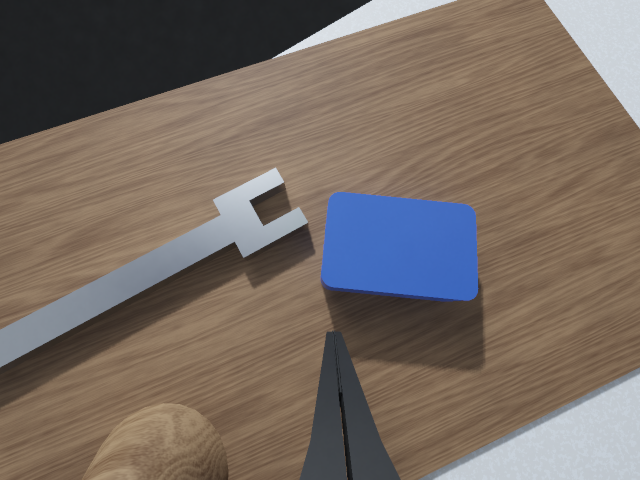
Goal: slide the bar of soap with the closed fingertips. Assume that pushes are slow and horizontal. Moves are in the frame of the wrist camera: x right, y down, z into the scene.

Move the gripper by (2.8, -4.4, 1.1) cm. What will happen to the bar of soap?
It slides, and turns clockwise by about 10° (seen from above).

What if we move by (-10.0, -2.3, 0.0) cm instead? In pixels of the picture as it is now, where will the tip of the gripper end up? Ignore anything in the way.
(144, 292)

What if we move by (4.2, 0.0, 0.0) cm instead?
(412, 336)
